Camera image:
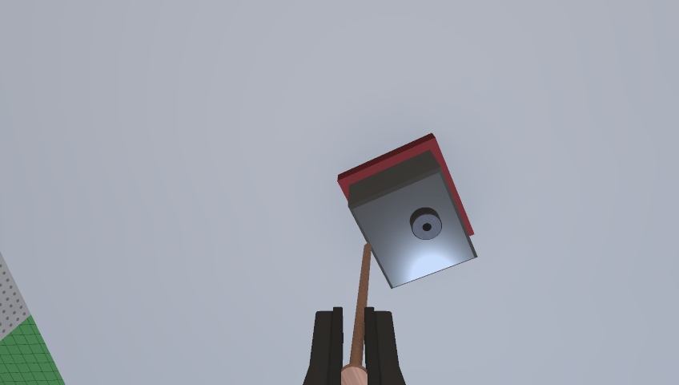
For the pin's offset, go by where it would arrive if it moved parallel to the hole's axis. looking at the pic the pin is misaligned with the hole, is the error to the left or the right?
to the left
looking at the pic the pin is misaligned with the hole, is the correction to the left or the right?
to the right
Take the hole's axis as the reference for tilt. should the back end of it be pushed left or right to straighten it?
right
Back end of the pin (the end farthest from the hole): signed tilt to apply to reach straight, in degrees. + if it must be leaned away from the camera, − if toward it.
6°
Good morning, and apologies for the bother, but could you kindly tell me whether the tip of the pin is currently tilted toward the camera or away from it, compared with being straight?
Away
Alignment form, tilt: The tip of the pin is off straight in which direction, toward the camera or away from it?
The tip is off straight by 6° away from the camera.
